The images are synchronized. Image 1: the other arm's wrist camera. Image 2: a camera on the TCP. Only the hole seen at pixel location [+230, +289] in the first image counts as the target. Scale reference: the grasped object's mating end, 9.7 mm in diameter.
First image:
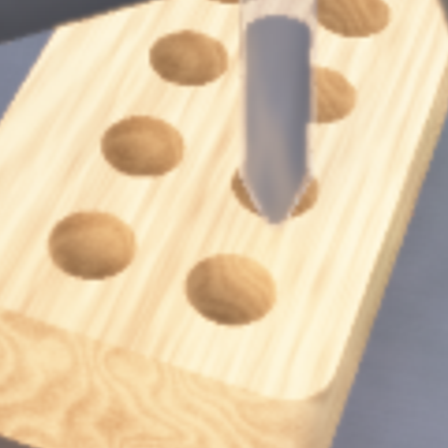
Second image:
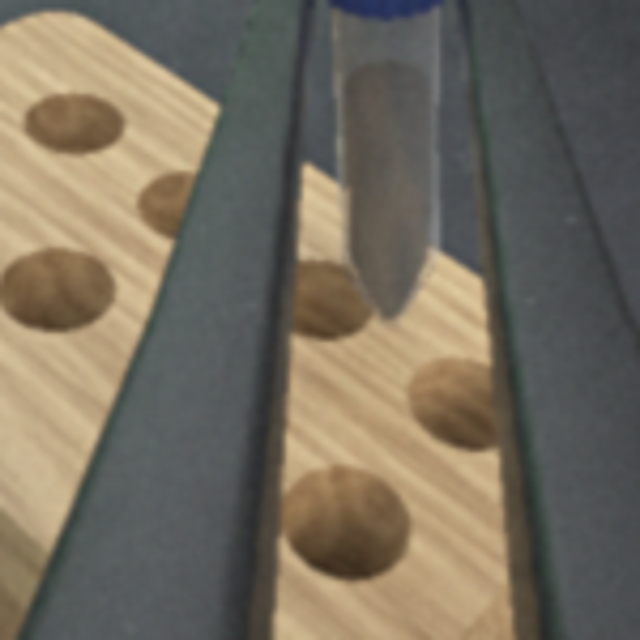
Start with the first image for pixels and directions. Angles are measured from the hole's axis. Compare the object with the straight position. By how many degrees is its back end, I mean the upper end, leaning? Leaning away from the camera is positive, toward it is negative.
+10°
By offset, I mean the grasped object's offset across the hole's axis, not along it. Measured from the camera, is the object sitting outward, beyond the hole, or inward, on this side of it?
Outward
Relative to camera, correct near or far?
Near
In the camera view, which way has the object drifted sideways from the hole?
To the right
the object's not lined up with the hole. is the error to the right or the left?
to the right
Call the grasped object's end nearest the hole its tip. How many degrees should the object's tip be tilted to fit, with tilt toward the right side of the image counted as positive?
-5°
